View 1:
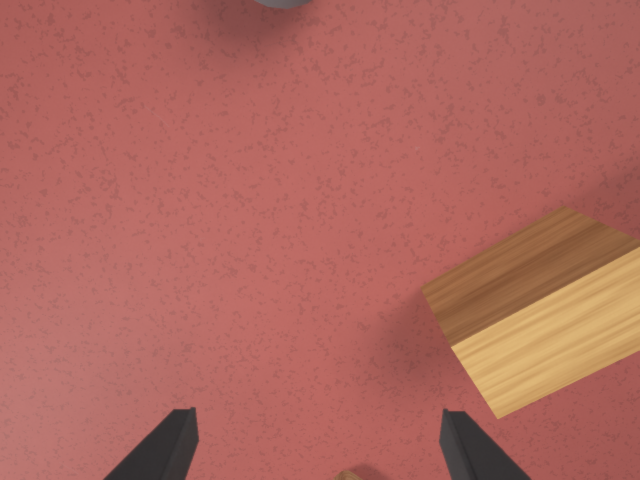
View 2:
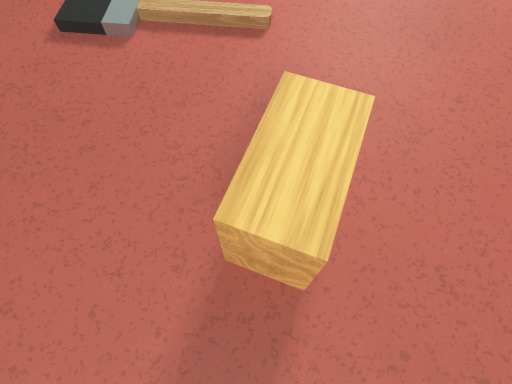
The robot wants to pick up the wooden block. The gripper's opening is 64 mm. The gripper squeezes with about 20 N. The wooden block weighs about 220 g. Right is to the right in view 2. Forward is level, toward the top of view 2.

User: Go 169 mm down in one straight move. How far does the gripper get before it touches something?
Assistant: About 160 mm
